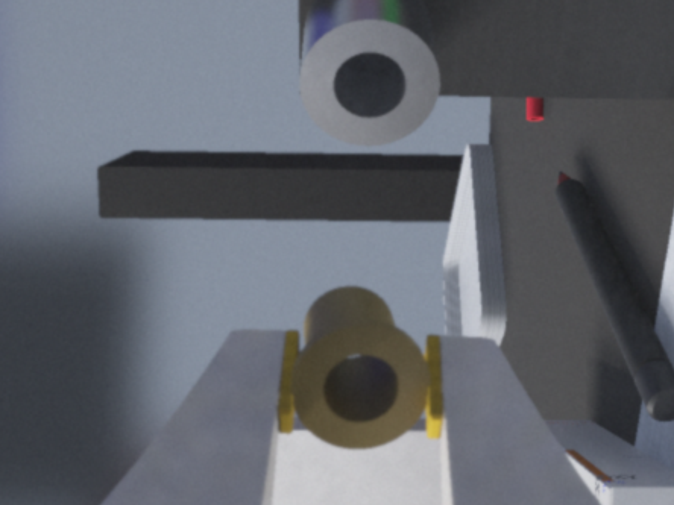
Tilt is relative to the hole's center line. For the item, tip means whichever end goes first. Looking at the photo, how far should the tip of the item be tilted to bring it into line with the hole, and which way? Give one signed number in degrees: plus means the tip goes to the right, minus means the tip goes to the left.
6°

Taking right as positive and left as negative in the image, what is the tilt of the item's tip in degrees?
-6°

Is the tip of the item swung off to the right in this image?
No.

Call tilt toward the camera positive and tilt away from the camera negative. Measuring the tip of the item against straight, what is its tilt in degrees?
-17°

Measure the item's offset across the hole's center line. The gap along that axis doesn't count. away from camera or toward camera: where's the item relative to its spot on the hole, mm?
away from camera, 3 mm

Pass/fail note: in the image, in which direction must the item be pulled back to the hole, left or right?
Right

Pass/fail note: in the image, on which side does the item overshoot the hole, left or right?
Left

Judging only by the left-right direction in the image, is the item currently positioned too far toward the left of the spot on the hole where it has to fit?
Yes
